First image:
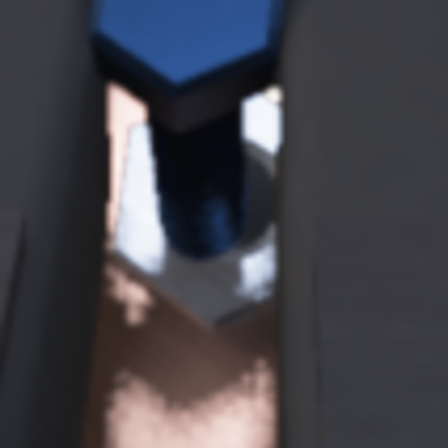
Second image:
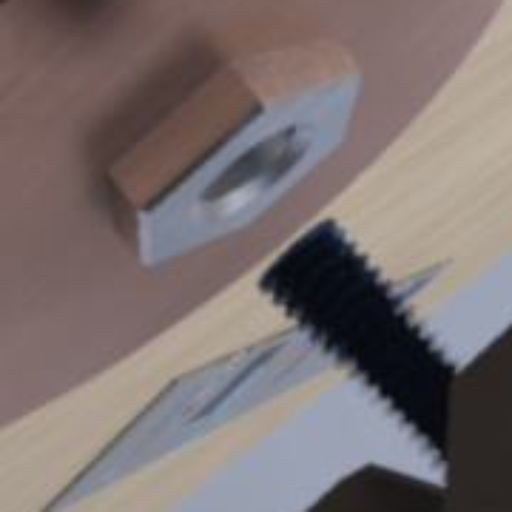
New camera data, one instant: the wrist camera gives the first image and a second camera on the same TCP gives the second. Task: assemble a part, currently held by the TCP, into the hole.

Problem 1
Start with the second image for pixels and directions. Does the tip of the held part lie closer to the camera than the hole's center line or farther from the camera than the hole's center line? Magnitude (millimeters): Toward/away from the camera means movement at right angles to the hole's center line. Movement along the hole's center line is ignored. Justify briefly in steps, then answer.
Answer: The second image: tip at (294, 251), hole at (254, 173)
The first image: tip at (201, 218), hole at (227, 196)
Let g be the gap along the axis, d the offset away from the second image's camera, and s the offset to the right in the second image
s ≈ -1.1 mm
In the second image it looks 4.6 mm out along the axis: 0.96 g + 0.28 d = 4.6
In the first image it looks -1.7 mm across the axis (right is positive): 0.77 d - 0.64 s = -1.7
Solving: g = 5.7 mm, d = -3.1 mm
=> Closer, 3.1 mm
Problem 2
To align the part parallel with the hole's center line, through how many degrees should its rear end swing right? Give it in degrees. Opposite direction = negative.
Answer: -4
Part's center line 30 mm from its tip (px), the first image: (189, 22)
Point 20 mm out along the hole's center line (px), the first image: (225, 111)
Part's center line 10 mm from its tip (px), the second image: (419, 383)
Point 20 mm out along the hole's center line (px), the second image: (474, 440)
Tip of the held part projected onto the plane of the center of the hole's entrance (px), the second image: (229, 173)
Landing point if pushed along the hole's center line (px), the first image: (203, 238)
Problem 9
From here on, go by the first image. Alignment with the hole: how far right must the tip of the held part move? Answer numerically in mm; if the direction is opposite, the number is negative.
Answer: 1.6
